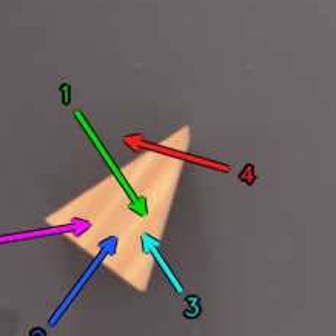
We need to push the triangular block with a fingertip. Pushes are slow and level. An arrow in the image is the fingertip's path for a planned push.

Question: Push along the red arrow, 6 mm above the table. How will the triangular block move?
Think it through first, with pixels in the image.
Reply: The push goes from (227, 168) to (126, 139).
In the image, it goes mostly left.
The center of mass is at (128, 215).
The push's line passes above the center of mass.
Pushing left, above the center of mass, turns it counterclockwise.
Answer: It slides, and turns counterclockwise by about 50° (seen from above).
